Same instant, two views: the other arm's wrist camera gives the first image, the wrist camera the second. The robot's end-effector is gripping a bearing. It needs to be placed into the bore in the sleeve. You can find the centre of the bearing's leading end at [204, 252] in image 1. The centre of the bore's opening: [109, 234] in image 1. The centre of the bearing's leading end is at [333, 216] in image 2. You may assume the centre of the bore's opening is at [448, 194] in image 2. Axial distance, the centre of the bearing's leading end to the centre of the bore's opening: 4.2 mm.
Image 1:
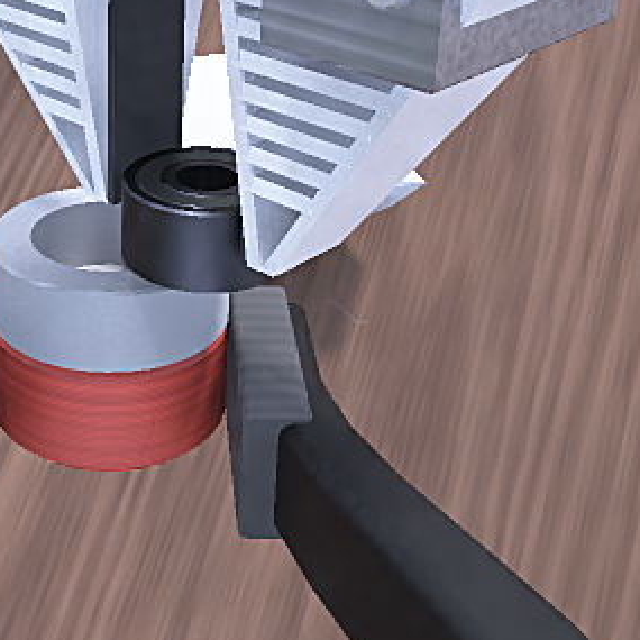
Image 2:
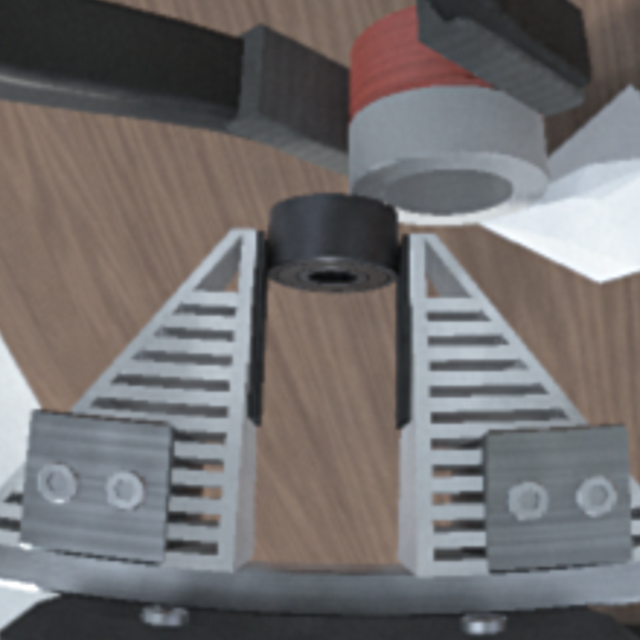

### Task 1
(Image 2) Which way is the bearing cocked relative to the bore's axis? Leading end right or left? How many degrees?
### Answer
0 degrees
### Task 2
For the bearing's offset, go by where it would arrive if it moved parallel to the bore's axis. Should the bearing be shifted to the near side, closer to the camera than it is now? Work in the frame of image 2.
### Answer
No
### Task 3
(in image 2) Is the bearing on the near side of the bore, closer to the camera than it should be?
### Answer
Yes
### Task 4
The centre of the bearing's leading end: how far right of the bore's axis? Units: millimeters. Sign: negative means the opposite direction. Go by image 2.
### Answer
-16
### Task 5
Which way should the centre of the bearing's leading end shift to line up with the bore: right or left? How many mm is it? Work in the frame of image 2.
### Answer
16 mm right
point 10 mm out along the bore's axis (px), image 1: [110, 156]
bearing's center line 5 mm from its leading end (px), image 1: [205, 211]
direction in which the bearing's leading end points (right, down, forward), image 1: [-0.01, 0.94, 0.35]
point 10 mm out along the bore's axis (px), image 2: [450, 260]
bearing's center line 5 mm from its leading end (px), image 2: [333, 250]
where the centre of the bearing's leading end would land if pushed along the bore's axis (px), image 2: [334, 188]
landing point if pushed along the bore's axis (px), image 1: [203, 286]
